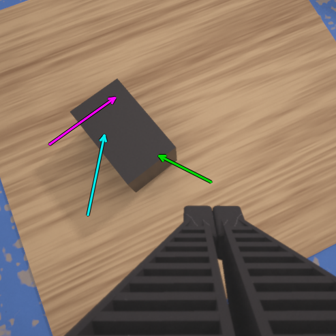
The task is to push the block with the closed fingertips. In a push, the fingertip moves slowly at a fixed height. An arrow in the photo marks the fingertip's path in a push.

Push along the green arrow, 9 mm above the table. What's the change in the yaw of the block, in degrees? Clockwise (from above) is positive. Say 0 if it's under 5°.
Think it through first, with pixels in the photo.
The push goes from (210, 181) to (159, 155).
In the photo, it goes mostly left.
The center of mass is at (126, 137).
The push's line passes through the center of mass.
Pushing left, through the center of mass, slides it with almost no turn.
Answer: 0
